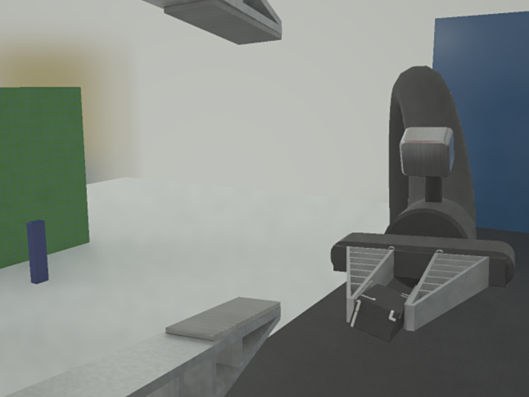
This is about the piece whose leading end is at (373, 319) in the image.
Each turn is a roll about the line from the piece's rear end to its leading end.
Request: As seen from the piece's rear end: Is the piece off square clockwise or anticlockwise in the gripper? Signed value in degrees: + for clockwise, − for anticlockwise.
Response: -16
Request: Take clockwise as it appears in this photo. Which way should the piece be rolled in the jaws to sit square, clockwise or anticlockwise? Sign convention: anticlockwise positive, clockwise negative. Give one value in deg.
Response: 16
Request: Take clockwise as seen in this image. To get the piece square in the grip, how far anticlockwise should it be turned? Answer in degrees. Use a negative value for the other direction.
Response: 16
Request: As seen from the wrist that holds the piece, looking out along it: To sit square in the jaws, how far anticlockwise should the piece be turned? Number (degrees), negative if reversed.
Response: -16
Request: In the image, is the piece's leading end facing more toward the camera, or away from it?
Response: toward
